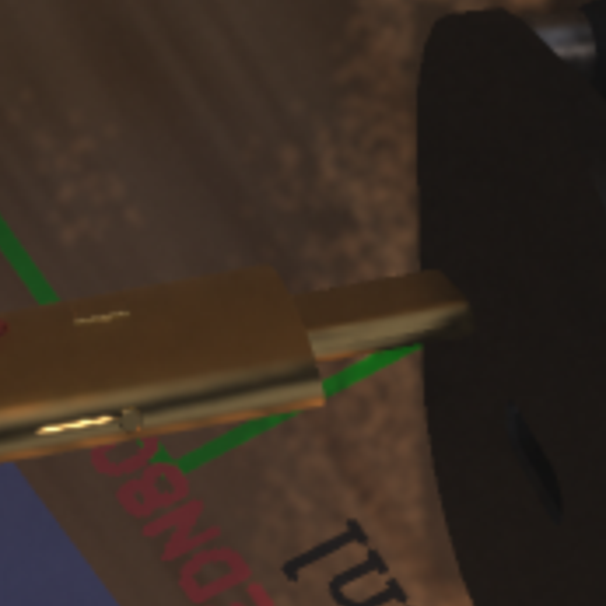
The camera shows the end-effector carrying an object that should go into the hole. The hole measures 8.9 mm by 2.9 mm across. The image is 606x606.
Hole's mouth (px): x=532, y=461
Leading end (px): x=455, y=300
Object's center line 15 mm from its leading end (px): x=203, y=345
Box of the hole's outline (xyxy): [508, 408, 559, 517]
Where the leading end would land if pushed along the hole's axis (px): x=531, y=292
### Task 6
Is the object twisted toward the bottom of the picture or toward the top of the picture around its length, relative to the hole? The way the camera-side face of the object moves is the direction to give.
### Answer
Up
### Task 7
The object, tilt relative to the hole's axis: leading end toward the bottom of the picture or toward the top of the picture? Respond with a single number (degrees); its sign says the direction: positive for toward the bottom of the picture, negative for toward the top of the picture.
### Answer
-4.4
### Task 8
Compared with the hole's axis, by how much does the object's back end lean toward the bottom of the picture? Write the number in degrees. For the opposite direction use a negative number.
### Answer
4.4
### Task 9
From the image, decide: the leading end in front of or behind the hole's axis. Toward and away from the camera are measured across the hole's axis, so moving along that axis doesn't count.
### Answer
In front
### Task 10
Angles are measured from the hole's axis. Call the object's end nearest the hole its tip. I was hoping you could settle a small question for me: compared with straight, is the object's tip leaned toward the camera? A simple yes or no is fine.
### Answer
Yes
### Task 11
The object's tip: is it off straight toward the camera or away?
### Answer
Toward, by 3.2°.
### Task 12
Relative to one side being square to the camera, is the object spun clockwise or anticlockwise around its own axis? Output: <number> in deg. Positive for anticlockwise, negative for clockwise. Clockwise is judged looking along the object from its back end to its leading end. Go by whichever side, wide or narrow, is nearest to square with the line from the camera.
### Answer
-18.3
